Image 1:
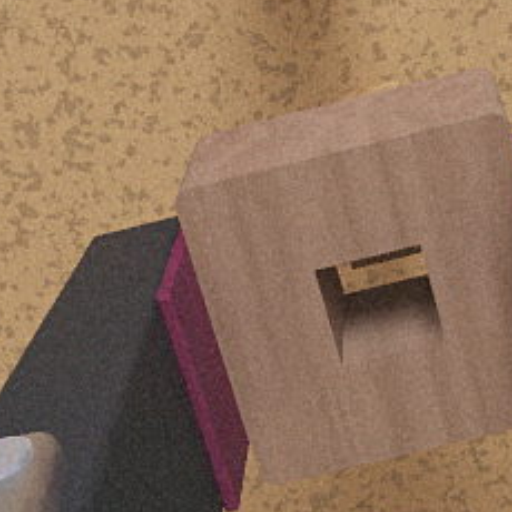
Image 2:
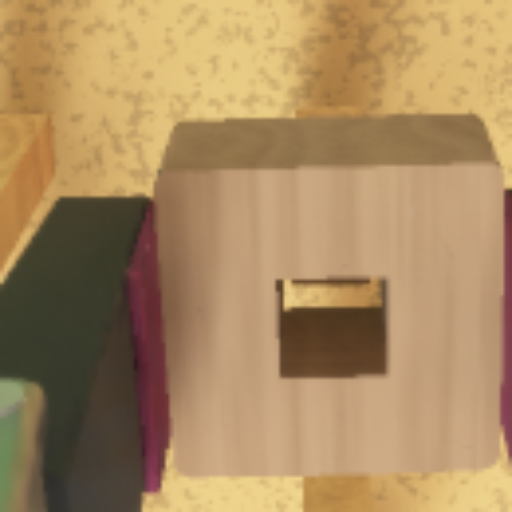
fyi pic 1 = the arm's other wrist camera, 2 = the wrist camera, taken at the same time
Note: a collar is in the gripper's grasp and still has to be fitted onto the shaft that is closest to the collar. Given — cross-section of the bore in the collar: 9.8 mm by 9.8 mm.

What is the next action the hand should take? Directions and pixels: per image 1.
It's lined up and straight, so push it straight on.
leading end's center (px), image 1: [379, 239]
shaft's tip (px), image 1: [379, 226]
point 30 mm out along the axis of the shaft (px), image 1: [384, 358]
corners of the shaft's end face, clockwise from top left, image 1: [332, 200], [407, 181], [426, 251], [352, 269]
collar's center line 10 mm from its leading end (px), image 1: [380, 279]
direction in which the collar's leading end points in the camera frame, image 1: [-0.03, -0.28, 0.96]
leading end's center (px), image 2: [331, 262]
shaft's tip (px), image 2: [329, 249]
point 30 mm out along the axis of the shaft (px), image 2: [331, 382]
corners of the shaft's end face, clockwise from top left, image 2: [289, 213], [368, 211], [369, 284], [292, 286]
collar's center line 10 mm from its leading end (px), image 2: [332, 302]
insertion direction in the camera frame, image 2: [-0.03, -0.28, 0.96]
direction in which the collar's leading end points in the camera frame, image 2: [-0.03, -0.28, 0.96]
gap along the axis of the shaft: 3.6 mm
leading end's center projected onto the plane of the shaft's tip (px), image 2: [331, 249]
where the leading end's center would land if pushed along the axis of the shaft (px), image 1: [378, 226]
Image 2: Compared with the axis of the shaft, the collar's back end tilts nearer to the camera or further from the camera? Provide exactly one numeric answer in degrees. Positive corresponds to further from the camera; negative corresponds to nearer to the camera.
0
